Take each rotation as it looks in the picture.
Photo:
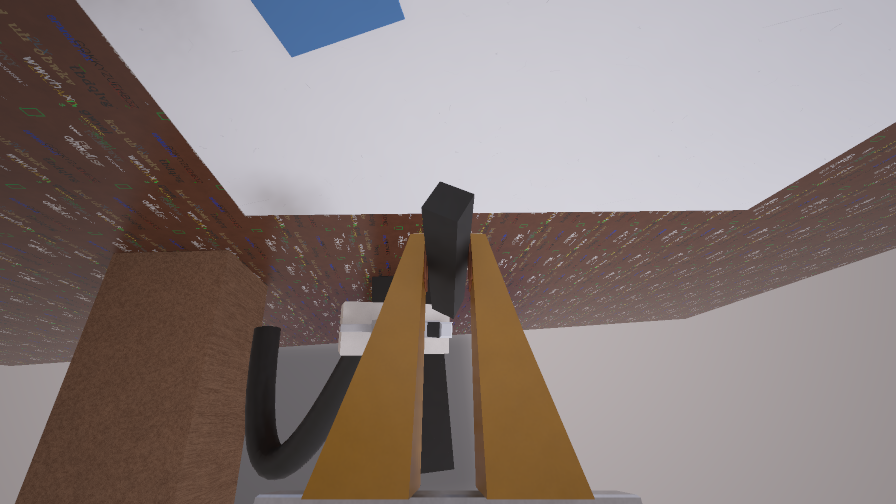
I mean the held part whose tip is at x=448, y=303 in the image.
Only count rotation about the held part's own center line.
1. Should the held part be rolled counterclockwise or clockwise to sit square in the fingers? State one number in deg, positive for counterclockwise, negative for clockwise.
+27
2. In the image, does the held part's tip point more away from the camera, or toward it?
Away
